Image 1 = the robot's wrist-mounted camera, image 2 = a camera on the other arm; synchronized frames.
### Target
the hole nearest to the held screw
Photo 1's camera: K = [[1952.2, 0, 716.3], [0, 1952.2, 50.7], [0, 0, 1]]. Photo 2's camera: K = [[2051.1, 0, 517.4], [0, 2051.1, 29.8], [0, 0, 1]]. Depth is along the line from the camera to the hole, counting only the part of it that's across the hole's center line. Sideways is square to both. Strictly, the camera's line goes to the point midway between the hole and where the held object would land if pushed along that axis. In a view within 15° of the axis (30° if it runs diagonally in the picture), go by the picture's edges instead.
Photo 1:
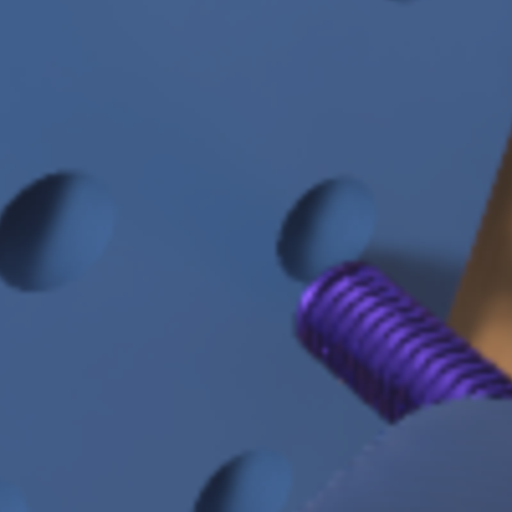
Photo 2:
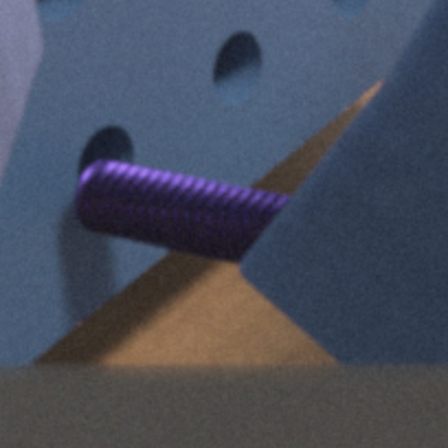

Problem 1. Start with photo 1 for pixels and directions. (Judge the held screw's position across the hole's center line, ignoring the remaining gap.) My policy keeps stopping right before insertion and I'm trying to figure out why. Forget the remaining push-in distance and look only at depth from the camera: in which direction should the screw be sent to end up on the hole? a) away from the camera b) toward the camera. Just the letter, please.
b

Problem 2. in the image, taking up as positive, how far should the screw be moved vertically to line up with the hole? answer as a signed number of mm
+3 mm

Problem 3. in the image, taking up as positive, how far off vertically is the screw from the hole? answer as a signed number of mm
-3 mm

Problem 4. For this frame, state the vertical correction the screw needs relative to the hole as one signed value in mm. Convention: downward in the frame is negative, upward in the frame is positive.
+3 mm

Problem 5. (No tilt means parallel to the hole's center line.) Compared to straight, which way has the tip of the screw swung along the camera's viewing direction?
Away from the camera
